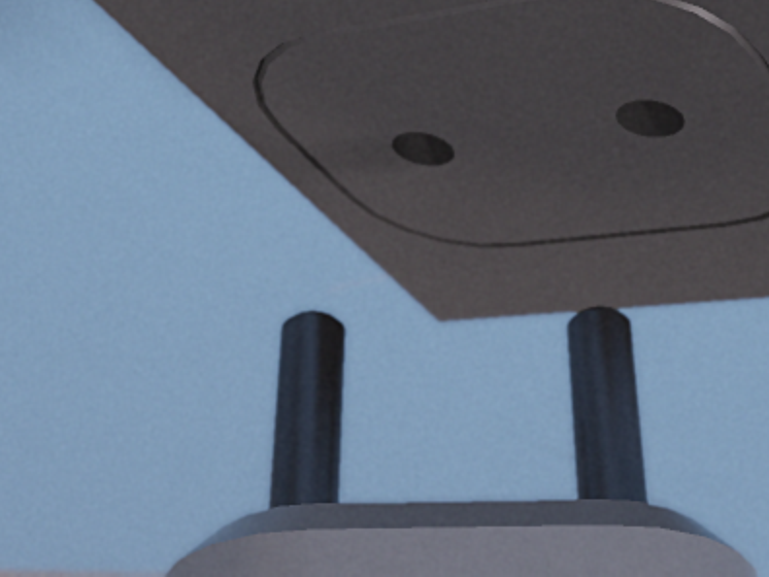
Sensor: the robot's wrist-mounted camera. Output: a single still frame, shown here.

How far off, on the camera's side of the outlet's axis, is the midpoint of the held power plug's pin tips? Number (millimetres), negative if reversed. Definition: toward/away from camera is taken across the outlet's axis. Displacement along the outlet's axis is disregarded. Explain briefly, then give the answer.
Tip at (456, 320), outlet at (532, 134)
Gap along the axis ≈ 17.1 mm
Pushed straight in, it lands at (495, 105)
Its miss has a component of 22.6 px toward the camera
Scale that way ≈ 7.06 px/mm
Offset = 22.6 / 7.06 = 3.2 mm
Answer: 3.2
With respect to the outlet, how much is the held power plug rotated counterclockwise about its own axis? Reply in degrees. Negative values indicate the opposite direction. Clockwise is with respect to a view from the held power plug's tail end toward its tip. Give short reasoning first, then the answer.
Across its tip, its midline runs from (282, 323) to (629, 318)
Matched to the outlet, that would run from (308, 361) to (615, 276)
So it's rolled about 28° clockwise
Answer: -28
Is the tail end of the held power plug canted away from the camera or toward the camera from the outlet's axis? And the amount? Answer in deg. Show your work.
If it were straight, the held power plug would be seen about 66° from end-on
It's seen about 61° from end-on
Its tail end leans 66 - 61 = 5° toward the camera, so its tip points away from the camera
Answer: toward, 5°
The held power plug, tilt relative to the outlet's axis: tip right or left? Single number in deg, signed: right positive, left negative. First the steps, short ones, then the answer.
Tip at (456, 320)
10 mm back along its center line: (457, 463)
If it were straight, that would be at (429, 466)
The difference has a component of 27.4 px right
At about 15.92 px/mm, that's 27.4 / 15.92 = 1.7 mm
Its tail end leans asin(1.7 / 10) = 10° that way, so its tip points left
Answer: -10
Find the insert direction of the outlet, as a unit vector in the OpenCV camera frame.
[0.16, -0.80, 0.58]
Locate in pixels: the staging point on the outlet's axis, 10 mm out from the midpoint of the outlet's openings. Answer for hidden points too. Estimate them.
(512, 254)
